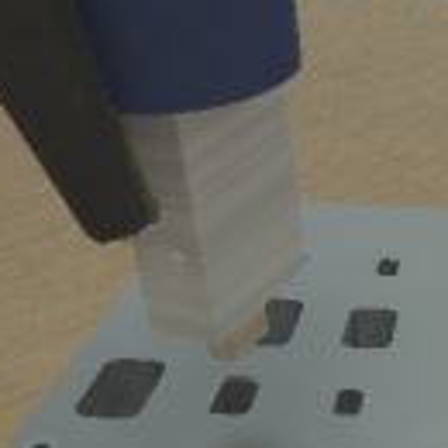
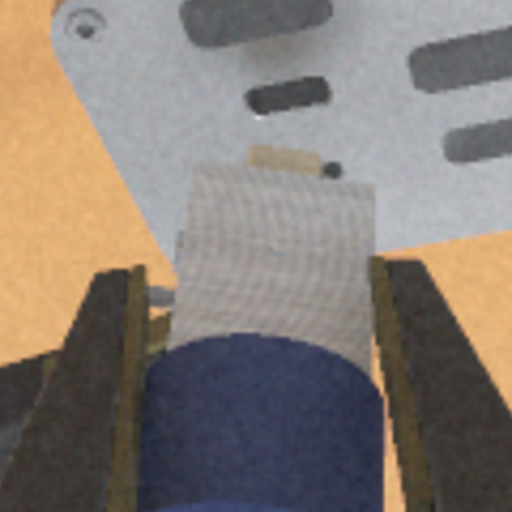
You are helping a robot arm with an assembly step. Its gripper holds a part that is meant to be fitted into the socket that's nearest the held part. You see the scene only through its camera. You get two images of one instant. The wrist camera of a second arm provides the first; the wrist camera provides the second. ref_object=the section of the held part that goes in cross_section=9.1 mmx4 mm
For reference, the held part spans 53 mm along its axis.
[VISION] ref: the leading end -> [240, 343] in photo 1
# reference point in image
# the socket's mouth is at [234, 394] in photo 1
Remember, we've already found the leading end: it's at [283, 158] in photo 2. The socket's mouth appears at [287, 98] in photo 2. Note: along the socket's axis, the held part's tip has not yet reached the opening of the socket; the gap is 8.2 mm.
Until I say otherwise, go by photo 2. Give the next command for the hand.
Tilt the part's tail end 7 degrees right and 4 degrees away from the camera, pivoting on its leading end. Roll it 22 degrees counterclockwise, as seen from its tail end. Shift the part 1 mm right and 2 mm towards the camera. Then guide it straight in.
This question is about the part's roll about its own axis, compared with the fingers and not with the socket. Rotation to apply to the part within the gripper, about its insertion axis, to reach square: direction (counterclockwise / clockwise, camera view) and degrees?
counterclockwise, 9°
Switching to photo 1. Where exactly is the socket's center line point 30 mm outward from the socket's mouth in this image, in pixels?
[220, 174]
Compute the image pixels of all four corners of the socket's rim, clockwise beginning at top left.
[223, 376], [260, 378], [245, 414], [206, 411]
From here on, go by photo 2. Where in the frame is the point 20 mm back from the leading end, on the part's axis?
[272, 289]
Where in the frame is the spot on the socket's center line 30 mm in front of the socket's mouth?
[302, 299]
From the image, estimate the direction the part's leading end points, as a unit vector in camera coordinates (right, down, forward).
[0.12, -0.70, 0.71]
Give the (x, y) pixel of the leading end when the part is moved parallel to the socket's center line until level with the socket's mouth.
[280, 108]
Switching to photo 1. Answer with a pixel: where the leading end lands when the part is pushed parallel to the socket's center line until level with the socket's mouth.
[243, 400]
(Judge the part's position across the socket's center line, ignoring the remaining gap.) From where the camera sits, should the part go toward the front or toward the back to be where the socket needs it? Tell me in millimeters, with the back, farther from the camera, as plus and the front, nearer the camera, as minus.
+2 mm
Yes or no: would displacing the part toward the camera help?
No
